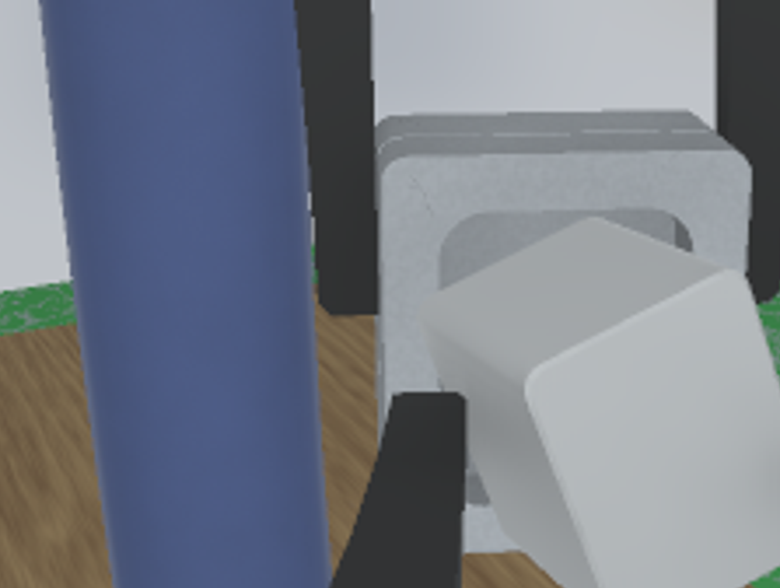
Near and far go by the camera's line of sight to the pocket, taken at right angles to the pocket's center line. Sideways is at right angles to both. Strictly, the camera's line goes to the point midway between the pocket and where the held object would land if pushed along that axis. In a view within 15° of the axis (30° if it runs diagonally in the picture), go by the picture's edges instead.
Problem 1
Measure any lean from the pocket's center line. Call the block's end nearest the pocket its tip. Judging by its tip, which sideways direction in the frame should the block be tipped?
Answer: Right

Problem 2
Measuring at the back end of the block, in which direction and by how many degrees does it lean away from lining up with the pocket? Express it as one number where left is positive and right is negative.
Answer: -15.3°

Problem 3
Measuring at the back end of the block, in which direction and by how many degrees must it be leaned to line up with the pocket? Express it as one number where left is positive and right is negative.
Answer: +15.3°

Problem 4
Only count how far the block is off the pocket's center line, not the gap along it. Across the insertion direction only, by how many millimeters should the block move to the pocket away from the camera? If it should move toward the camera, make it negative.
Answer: +6 mm

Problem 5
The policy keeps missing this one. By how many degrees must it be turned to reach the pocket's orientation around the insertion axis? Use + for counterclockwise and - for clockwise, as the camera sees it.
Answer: -20.7°

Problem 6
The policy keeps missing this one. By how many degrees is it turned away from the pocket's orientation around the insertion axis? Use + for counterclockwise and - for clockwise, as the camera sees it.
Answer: 20.7°

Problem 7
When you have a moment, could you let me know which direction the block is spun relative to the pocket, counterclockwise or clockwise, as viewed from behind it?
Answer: Counterclockwise

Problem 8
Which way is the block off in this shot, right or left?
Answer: It's off to the left.

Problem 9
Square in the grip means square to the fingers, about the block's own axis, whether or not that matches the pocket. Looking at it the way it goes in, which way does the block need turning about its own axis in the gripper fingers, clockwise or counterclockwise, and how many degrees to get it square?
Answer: 21.9° clockwise

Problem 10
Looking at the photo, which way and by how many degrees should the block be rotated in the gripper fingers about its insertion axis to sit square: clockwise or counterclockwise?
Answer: clockwise, 21.9°
